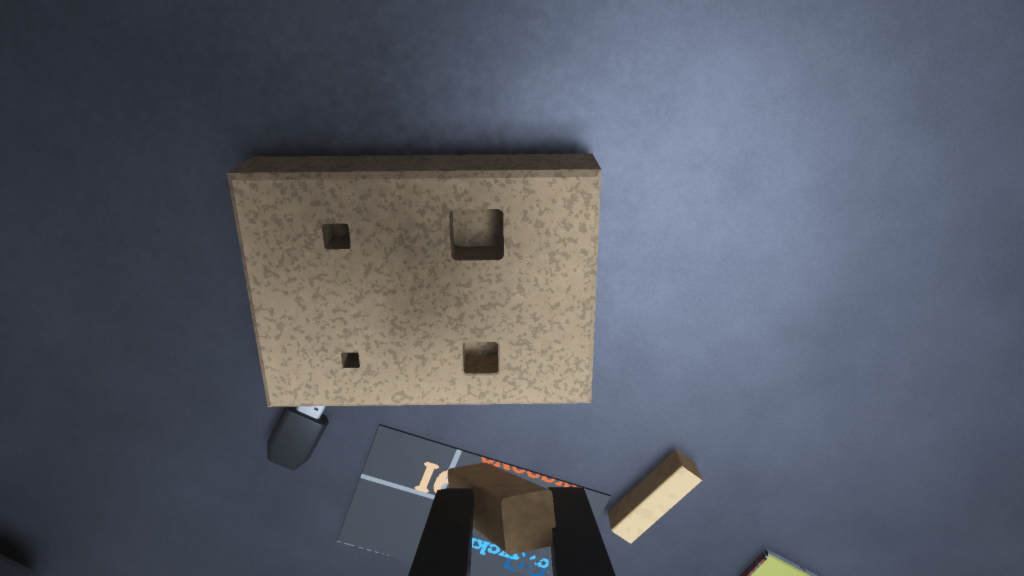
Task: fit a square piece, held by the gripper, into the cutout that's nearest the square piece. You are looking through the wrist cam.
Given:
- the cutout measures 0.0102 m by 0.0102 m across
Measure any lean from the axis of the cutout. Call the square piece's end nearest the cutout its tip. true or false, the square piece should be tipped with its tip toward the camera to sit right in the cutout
true
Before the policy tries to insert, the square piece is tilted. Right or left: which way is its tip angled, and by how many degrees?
Left, 18 degrees
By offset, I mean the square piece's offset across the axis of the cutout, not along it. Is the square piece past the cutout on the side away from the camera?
Yes
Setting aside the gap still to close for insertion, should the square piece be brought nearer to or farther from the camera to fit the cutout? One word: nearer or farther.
nearer
